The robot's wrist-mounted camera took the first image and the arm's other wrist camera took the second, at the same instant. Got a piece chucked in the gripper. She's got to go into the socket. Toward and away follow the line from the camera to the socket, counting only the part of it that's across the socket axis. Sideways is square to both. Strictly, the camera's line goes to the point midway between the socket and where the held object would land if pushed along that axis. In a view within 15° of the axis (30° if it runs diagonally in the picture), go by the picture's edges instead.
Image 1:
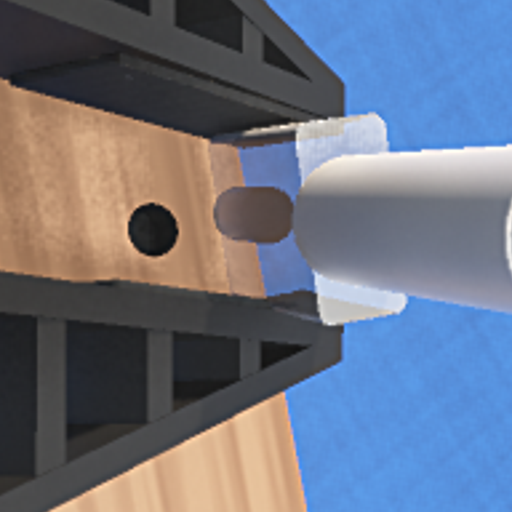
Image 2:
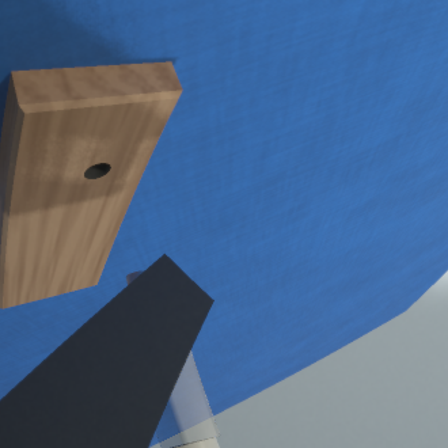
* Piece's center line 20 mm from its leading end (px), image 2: (176, 404)
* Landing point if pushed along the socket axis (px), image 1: (159, 240)
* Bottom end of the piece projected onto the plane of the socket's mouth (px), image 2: (98, 174)
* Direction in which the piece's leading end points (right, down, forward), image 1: [-0.31, -0.17, 0.94]
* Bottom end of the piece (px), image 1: (238, 213)
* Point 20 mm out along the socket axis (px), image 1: (242, 197)
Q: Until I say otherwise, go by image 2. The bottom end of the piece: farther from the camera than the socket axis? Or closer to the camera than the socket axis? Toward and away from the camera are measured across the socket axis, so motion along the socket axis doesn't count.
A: Farther
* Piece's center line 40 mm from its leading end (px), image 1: (444, 225)
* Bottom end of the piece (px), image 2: (138, 274)
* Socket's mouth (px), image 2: (97, 171)
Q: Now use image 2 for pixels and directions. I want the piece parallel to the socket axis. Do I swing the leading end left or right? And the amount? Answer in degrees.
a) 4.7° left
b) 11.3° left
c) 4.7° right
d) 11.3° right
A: b
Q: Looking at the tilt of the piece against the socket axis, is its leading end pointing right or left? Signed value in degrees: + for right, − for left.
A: 11.3
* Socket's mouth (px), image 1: (153, 230)
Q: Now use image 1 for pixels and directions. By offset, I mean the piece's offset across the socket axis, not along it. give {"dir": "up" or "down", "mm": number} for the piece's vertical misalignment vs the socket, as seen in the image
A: {"dir": "down", "mm": 1.1}
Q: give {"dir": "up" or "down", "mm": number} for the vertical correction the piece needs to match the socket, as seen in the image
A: {"dir": "up", "mm": 1.1}
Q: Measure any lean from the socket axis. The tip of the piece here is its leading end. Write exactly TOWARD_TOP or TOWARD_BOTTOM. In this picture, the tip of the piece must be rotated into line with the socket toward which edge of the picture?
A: TOWARD_BOTTOM
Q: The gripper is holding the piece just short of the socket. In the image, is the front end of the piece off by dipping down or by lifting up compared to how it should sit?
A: up
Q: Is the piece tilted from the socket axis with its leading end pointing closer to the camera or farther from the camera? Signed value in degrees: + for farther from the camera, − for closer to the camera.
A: 10.3
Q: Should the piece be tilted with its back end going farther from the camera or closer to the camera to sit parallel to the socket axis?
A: Farther
